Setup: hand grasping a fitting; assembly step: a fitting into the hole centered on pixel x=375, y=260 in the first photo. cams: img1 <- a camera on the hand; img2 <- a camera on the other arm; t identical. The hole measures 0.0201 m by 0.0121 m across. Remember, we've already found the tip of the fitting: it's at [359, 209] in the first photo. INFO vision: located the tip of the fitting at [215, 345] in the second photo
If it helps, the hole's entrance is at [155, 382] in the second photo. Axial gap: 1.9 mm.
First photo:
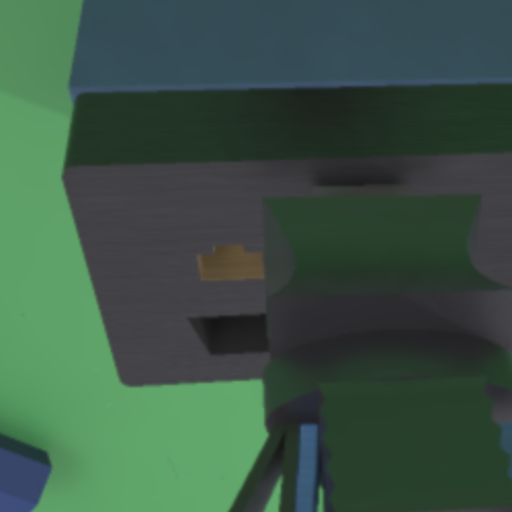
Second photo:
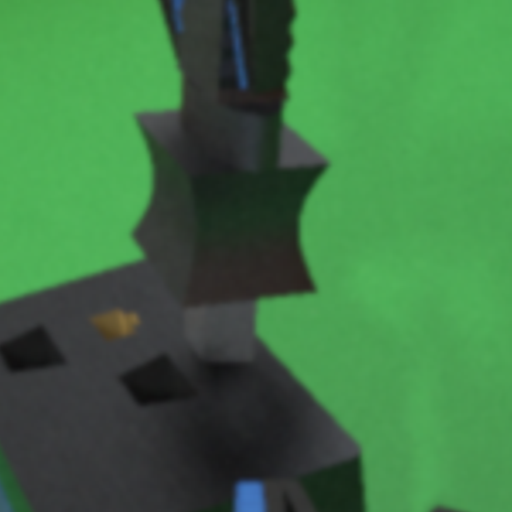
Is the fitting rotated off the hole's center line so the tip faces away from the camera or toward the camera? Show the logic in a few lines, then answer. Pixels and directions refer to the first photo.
If it were straight, the fitting would be seen about 42° from end-on
It's seen about 32° from end-on
Its back end leans 42 - 32 = 10° toward the camera, so its tip points away from the camera
=> away

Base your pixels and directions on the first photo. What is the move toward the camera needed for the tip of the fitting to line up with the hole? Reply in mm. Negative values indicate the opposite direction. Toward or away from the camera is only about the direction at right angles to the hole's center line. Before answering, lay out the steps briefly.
The first photo: tip at [359, 209], hole at [375, 260]
The second photo: tip at [215, 345], hole at [155, 382]
Let g be the gap along the axis, d the offset away from the first photo's camera, and s the offset to the right in the first photo
s ≈ -1.9 mm
In the first photo it looks -9.5 mm out along the axis: 0.7 g + 0.71 d = -9.5
In the second photo it looks 5.3 mm out along the axis: 0.85 g - 0.19 d - 0.49 s = 5.3
Solving: g = 1.8 mm, d = -15.1 mm
=> -15.1

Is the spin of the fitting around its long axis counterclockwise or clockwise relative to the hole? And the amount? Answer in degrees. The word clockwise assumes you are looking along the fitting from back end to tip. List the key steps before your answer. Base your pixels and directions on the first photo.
Across its tip, its midline runs from [314, 209] to [403, 208]
Matched to the hole, that would run from [314, 211] to [403, 206]
So it's rolled about 2° clockwise
=> clockwise, 2 degrees

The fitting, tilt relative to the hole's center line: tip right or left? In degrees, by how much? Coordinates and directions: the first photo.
left, 2 degrees

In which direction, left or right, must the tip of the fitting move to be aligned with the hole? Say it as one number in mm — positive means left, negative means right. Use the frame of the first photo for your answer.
-1.9

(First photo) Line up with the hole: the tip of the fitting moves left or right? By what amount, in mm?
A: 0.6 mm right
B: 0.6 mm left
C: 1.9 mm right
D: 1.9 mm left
C

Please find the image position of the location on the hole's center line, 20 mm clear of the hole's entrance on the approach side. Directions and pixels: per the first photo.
[385, 337]

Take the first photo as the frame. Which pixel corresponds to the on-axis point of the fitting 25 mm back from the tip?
[375, 289]

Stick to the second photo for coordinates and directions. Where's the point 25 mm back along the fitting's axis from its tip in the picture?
[222, 235]

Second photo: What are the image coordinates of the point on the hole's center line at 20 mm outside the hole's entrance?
[140, 297]

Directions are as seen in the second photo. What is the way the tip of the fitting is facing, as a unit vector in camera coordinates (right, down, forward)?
[-0.02, 0.86, 0.52]

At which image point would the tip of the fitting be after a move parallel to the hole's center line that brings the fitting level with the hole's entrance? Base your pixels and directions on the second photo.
[216, 353]

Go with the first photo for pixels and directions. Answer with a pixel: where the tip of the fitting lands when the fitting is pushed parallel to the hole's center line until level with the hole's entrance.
[358, 202]
